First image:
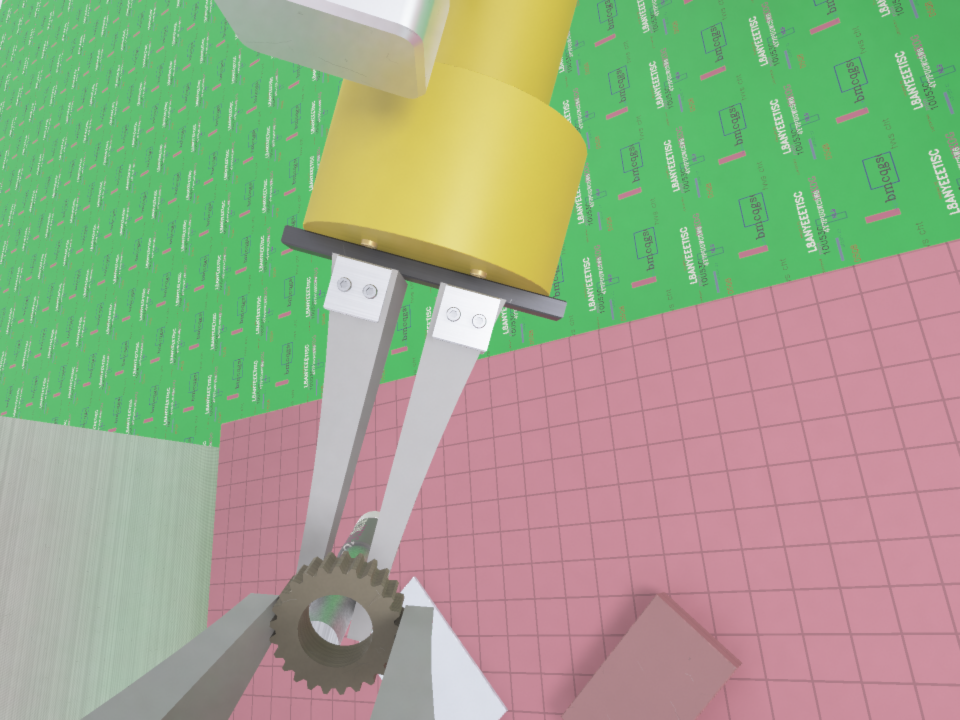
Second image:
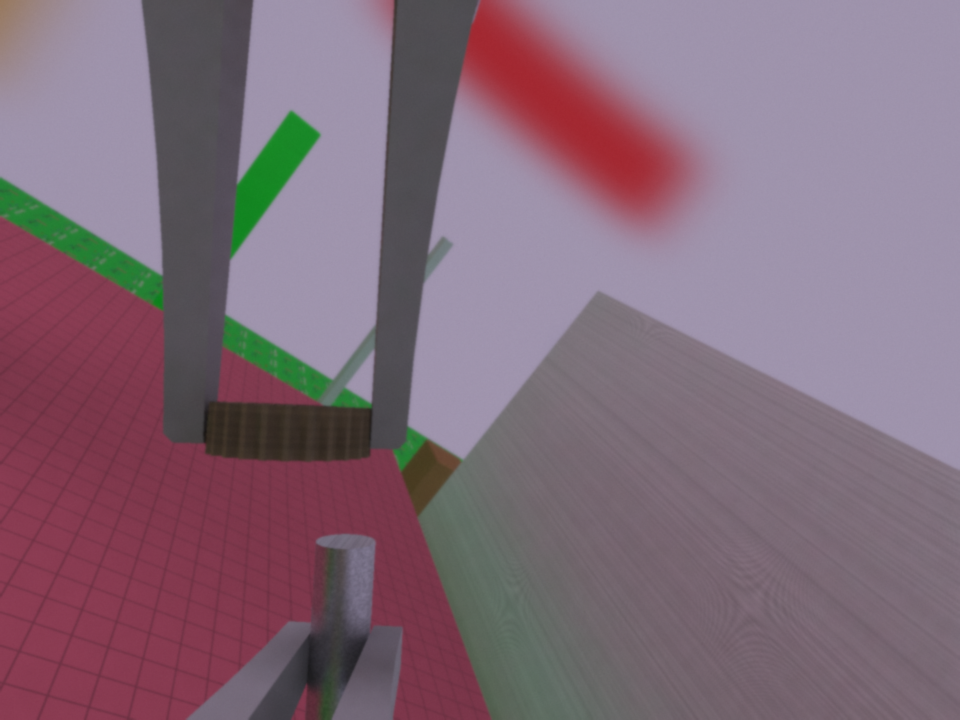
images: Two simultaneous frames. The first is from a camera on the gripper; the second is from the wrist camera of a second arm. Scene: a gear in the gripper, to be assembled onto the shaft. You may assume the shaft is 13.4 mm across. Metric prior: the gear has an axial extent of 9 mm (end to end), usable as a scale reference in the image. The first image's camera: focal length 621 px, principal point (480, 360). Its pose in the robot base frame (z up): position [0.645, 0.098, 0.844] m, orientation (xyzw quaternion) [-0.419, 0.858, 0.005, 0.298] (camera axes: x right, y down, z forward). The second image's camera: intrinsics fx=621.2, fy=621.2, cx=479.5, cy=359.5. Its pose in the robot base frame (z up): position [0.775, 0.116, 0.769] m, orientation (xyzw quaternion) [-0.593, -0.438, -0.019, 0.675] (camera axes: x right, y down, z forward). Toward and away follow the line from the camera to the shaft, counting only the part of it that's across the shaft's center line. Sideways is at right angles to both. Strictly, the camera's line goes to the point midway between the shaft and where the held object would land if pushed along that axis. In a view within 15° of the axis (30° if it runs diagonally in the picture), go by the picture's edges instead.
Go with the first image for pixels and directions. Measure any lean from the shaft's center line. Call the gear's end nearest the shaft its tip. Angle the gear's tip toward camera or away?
away
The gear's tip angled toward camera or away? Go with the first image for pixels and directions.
toward
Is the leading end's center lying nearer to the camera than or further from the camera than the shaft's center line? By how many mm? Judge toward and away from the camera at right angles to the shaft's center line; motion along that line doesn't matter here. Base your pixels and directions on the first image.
23.1 mm nearer
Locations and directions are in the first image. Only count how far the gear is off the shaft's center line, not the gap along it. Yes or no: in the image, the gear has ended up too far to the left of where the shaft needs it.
No
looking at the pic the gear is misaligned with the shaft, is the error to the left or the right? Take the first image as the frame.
to the right
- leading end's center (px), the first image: (344, 611)
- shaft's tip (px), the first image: (314, 643)
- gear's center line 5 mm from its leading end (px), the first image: (339, 621)
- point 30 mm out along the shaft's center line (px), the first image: (281, 708)
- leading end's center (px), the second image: (290, 453)
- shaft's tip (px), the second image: (345, 541)
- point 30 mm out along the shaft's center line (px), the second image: (353, 409)
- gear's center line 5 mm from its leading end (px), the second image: (292, 428)
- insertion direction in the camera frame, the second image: [-0.05, 1.00, -0.04]
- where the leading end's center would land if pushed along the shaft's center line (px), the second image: (283, 567)
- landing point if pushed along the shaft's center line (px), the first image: (360, 576)
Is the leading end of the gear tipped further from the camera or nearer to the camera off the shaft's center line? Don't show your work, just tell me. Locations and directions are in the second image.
nearer
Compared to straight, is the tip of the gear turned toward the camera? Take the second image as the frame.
Yes
